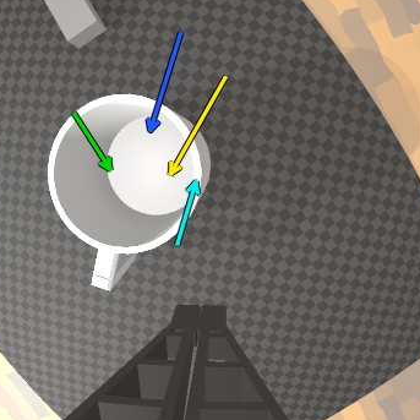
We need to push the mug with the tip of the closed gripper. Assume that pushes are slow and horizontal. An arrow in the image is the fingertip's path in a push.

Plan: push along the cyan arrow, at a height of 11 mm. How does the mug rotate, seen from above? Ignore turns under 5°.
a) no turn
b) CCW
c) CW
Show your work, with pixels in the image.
The push goes from (177, 244) to (195, 182).
In the image, it goes mostly up.
The center of mass is at (141, 177). Projected to the push's height, it's at (150, 173).
The push's line passes right of the center of mass.
Pushing up, right of the center of mass, turns it counterclockwise.
Answer: b
